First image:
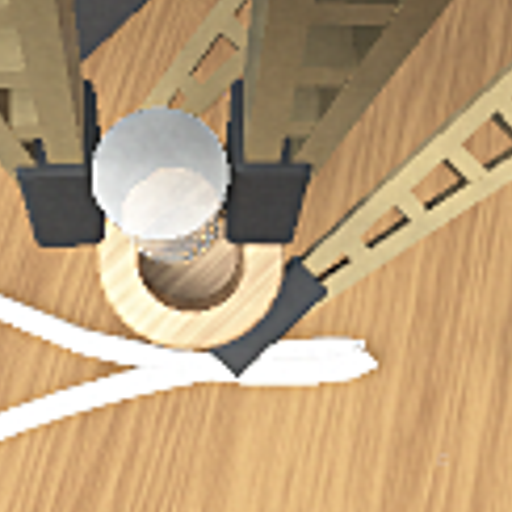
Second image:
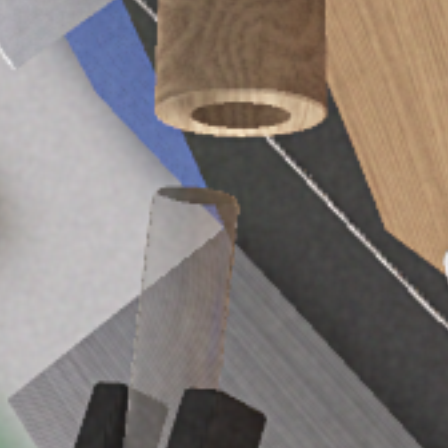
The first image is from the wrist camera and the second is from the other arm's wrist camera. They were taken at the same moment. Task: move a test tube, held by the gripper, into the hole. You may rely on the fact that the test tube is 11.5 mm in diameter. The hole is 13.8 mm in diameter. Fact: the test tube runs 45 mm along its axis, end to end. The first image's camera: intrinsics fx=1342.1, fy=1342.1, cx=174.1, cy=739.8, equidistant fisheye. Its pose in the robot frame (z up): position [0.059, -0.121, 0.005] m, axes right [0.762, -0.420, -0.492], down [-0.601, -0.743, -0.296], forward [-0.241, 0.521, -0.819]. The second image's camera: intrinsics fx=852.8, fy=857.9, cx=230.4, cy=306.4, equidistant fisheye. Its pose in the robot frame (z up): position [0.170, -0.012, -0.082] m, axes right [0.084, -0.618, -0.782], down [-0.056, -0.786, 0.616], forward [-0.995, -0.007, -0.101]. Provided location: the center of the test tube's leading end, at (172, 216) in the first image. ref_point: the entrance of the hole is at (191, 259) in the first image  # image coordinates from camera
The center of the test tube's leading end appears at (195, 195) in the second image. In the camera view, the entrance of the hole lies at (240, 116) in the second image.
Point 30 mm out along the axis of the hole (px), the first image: (197, 273)
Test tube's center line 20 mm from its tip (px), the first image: (167, 200)
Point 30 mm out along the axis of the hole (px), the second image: (238, 339)
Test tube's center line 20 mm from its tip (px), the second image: (178, 348)
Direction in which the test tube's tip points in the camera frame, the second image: [0.10, -0.99, 0.10]
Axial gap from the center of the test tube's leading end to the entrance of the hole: 11.5 mm
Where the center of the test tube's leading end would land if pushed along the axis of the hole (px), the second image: (197, 111)
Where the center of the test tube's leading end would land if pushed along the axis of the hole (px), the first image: (171, 214)
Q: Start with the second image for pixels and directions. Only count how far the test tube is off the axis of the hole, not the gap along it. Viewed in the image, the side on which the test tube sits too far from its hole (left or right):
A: Left
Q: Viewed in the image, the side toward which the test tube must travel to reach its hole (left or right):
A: Right
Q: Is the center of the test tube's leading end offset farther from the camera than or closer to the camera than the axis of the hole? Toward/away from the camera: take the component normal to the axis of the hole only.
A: Closer
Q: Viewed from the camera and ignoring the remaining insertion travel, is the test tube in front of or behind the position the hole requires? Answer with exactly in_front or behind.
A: in_front
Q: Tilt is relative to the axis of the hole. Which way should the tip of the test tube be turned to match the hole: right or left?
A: Left
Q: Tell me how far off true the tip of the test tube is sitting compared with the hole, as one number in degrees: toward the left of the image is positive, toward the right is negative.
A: -5°
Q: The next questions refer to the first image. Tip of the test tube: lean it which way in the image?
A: Left
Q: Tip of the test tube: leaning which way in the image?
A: Right
